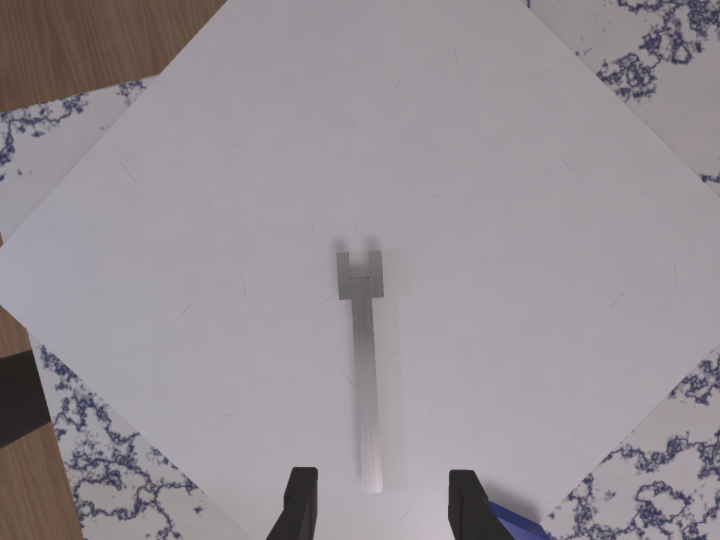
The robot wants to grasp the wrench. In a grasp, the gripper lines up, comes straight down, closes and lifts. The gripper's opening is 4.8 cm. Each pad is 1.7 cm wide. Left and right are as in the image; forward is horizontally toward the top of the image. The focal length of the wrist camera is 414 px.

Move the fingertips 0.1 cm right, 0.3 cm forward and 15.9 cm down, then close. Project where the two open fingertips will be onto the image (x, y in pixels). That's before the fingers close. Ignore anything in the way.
[341, 366] and [405, 367]

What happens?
The fingers miss it, and close on air.

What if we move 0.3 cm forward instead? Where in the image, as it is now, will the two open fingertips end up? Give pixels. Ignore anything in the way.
[317, 484] and [448, 486]

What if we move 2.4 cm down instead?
[323, 460] and [436, 462]

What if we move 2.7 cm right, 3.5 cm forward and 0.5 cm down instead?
[389, 392] and [516, 394]

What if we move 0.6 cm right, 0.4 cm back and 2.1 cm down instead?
[338, 474] and [453, 476]

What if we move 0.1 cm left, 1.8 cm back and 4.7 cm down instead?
[325, 474] and [425, 475]

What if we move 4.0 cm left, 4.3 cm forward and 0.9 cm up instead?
[198, 386] and [338, 388]

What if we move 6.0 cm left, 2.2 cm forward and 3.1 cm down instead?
[187, 402] and [296, 404]

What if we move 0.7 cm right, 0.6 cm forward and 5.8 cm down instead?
[342, 415] and [437, 416]
